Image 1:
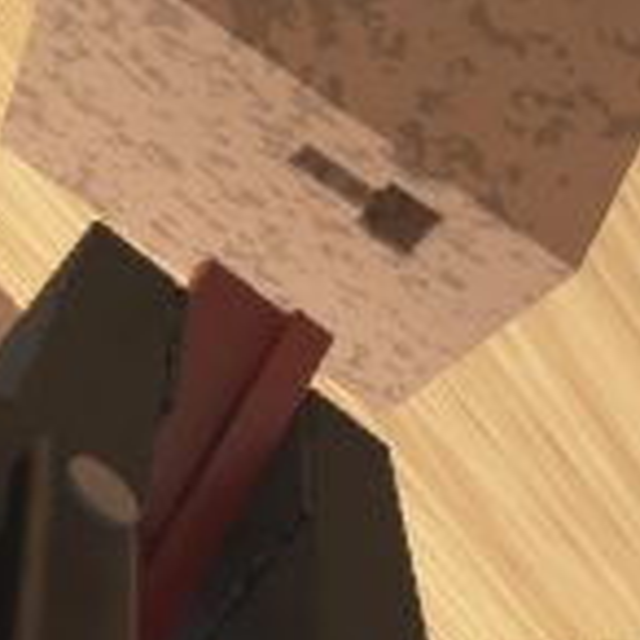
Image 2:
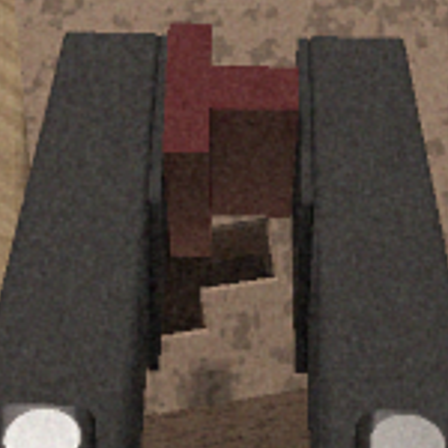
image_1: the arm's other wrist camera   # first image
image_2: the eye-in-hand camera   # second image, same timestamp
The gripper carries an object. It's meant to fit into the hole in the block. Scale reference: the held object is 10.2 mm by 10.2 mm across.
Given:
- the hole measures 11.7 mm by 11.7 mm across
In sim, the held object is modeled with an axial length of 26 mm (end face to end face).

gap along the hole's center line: 10 mm
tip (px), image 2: (231, 197)
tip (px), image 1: (260, 299)
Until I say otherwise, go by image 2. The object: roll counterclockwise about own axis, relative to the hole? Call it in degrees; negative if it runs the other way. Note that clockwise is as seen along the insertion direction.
-10
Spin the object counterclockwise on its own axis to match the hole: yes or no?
yes
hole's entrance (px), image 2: (207, 259)
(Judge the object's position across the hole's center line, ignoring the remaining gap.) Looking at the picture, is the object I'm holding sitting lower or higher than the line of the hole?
higher
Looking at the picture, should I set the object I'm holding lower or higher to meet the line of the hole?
lower
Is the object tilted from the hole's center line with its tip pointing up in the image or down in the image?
down
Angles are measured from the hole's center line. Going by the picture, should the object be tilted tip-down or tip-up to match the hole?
tip-up
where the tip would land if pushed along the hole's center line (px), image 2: (230, 228)
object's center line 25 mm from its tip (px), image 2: (232, 91)
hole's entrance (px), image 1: (361, 196)
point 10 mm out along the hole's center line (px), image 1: (296, 308)
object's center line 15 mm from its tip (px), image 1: (151, 483)
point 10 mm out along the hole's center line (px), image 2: (207, 230)
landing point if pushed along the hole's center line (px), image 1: (328, 185)
